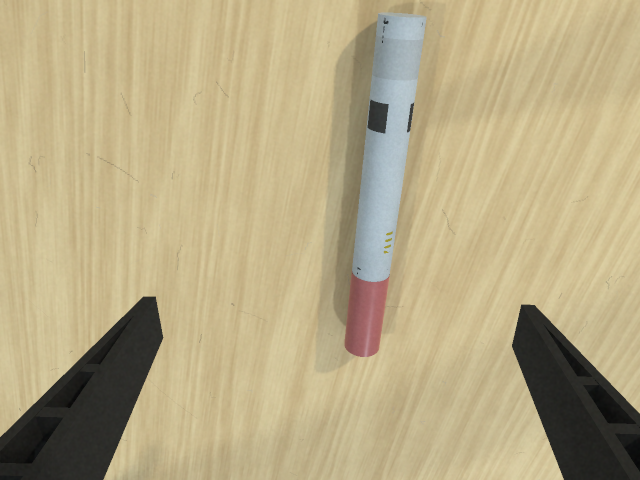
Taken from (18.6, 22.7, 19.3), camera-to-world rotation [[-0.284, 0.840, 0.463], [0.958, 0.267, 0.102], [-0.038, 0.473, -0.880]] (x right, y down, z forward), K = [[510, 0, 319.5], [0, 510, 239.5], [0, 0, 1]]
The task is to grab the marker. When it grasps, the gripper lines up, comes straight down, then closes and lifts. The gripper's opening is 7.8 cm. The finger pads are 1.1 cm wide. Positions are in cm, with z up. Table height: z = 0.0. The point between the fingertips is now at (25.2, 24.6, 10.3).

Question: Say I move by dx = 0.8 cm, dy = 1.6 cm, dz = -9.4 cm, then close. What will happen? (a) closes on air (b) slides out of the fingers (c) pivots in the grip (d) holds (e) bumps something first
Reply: d

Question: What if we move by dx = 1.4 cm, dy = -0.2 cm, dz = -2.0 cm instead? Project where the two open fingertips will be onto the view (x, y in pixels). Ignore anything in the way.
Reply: (169, 312) and (463, 318)

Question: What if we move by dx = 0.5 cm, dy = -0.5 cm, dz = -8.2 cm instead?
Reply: (213, 189) and (427, 192)
